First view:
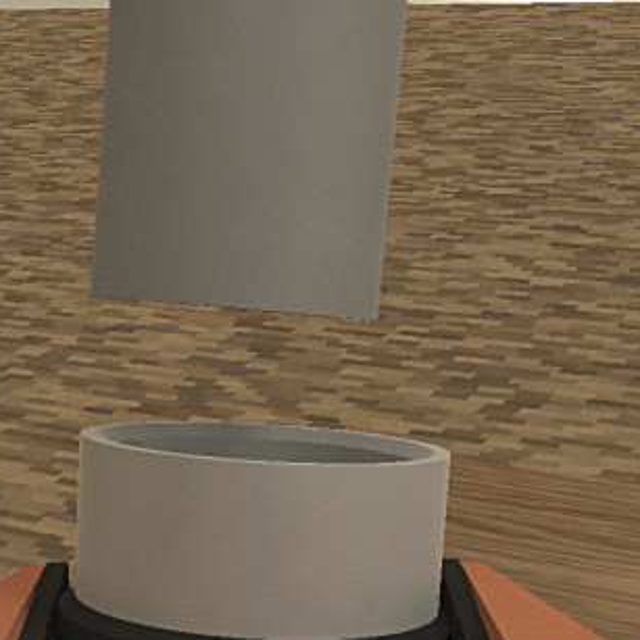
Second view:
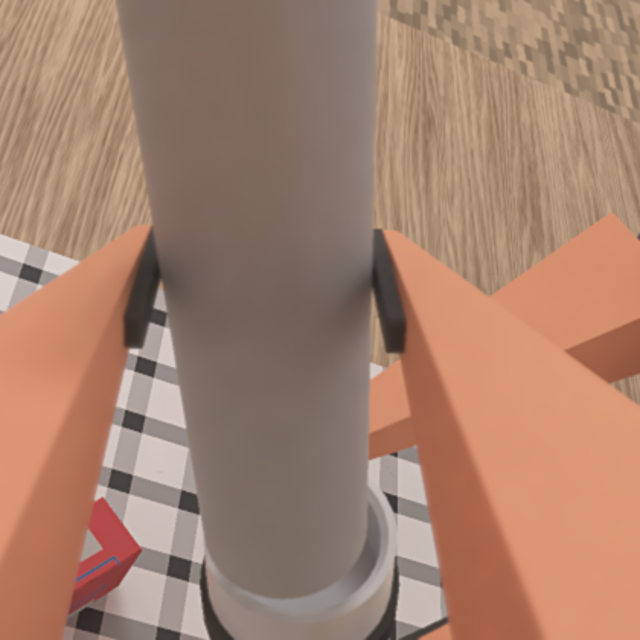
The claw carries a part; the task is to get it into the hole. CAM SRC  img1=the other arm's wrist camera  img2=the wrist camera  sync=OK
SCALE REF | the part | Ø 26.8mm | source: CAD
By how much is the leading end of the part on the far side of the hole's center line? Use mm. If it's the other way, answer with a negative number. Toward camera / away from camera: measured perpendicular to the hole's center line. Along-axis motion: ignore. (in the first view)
4.7
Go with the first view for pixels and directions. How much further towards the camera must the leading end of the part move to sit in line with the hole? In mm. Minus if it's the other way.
4.7
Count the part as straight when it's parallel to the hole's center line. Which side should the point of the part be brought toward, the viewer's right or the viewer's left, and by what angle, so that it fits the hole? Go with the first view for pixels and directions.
The viewer's right, 1.5°
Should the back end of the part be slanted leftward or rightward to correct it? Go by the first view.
It should be slanted leftward.
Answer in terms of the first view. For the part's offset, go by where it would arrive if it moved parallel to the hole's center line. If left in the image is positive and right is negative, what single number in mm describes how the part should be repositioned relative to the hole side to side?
-3.6 mm
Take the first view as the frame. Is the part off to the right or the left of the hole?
It's off to the left.
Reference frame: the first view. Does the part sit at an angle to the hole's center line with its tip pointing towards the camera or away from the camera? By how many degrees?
1.5 degrees towards
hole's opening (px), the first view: (265, 441)
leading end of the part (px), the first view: (234, 308)
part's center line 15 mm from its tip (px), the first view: (247, 142)
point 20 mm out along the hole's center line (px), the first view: (279, 217)
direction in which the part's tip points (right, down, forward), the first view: [-0.09, 0.98, 0.16]
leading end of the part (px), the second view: (285, 523)
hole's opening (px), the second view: (300, 531)
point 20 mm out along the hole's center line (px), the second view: (300, 466)
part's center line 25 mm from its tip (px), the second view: (278, 431)
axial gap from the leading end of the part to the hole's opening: 11.7 mm
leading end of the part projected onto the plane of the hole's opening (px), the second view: (285, 560)
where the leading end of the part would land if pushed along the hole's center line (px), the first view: (227, 433)
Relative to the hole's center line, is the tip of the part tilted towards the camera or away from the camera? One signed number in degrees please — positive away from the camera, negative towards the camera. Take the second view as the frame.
-0.6
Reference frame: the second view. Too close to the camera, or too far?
Too close.
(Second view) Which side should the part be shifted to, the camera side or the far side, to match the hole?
The far side, 5.4 mm.
